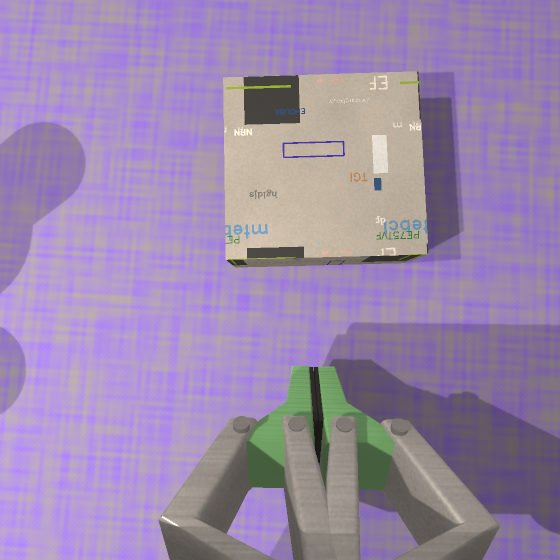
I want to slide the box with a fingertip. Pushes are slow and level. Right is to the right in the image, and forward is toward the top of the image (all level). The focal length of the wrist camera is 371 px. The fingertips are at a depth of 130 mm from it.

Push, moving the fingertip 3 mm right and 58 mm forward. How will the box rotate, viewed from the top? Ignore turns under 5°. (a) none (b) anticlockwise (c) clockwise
a

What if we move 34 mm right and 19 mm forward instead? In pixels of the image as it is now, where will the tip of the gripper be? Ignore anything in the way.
(407, 334)
